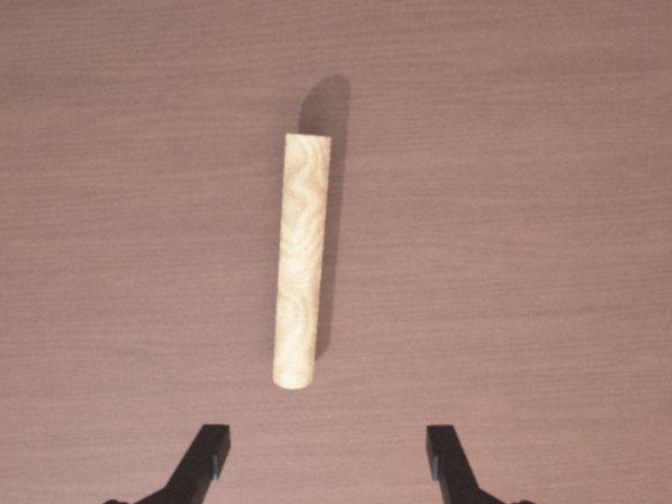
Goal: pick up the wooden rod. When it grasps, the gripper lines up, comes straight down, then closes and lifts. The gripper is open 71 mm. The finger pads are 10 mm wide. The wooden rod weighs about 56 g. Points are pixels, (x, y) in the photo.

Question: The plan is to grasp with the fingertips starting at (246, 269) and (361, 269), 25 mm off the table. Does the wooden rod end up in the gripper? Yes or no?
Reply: No
